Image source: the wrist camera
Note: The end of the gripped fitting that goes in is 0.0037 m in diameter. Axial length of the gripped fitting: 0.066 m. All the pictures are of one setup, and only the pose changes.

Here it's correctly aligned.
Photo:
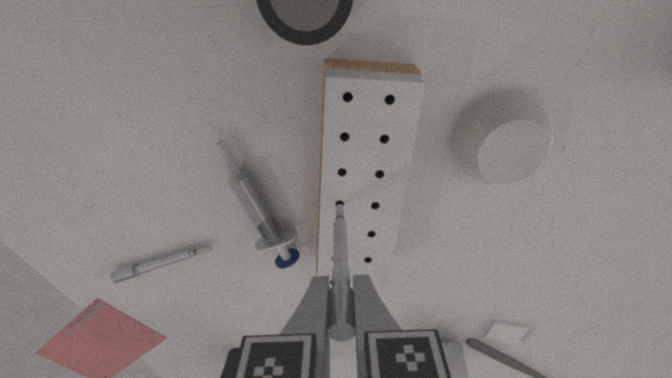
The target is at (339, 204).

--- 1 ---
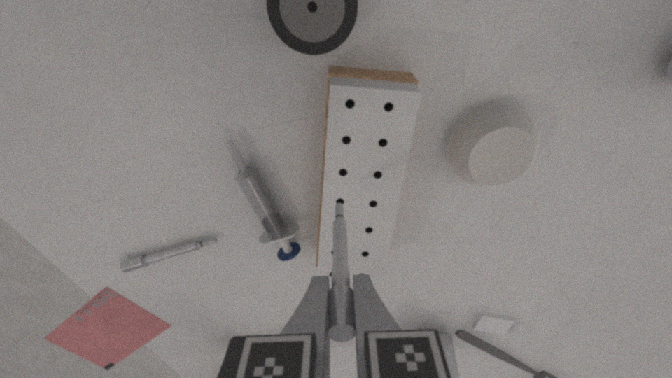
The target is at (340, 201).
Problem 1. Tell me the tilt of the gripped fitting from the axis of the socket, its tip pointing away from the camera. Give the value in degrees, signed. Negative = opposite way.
0

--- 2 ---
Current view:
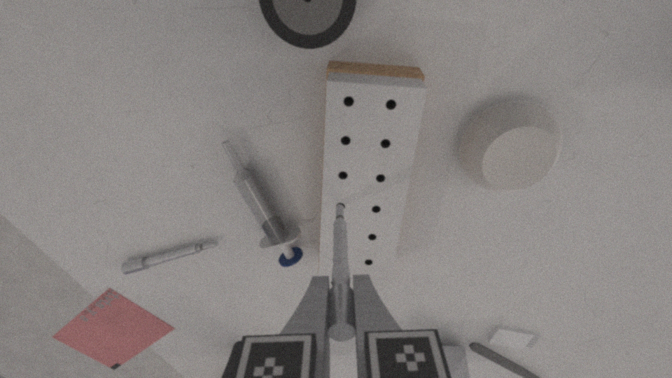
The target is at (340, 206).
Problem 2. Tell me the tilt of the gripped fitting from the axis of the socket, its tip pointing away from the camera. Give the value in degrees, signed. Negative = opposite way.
1

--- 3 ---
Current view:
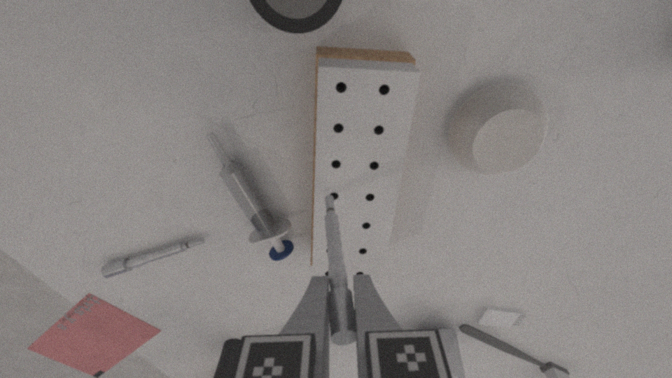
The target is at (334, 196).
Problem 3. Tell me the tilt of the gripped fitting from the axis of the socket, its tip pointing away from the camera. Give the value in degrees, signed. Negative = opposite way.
-5

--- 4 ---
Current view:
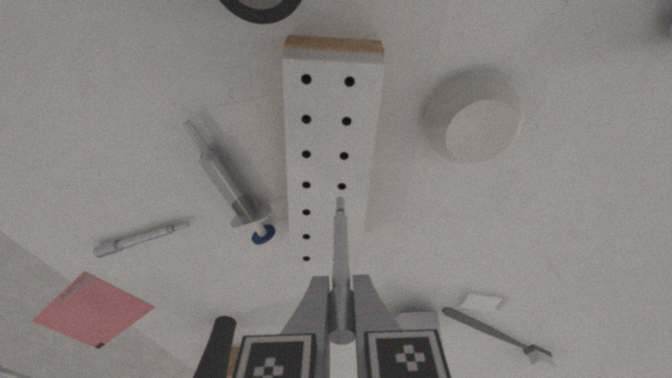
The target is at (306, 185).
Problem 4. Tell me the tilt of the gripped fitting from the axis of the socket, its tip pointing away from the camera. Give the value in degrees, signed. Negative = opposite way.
0

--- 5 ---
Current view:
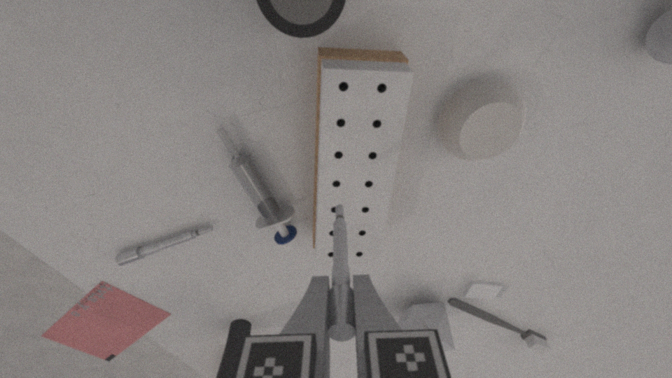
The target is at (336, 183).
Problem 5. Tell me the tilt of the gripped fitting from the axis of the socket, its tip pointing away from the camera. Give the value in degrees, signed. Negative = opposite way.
5

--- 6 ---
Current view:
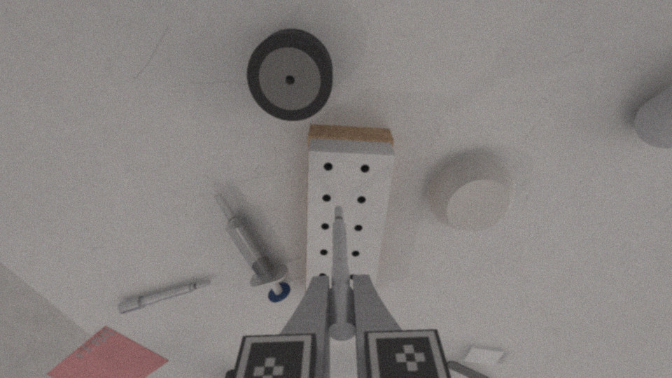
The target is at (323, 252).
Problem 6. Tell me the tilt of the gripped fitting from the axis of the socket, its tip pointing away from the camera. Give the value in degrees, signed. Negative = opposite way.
1

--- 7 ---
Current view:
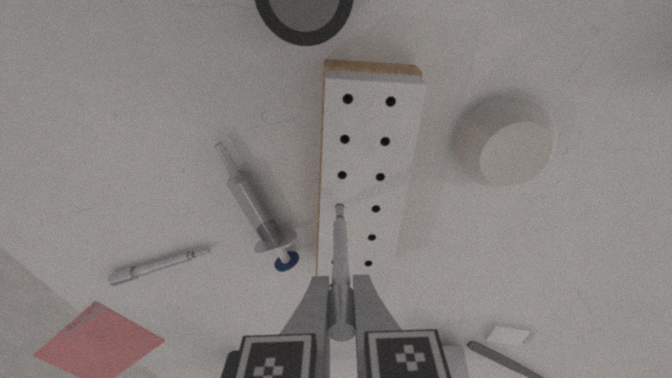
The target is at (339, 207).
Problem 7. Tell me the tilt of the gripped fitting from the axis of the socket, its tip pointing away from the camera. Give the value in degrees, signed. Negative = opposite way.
0
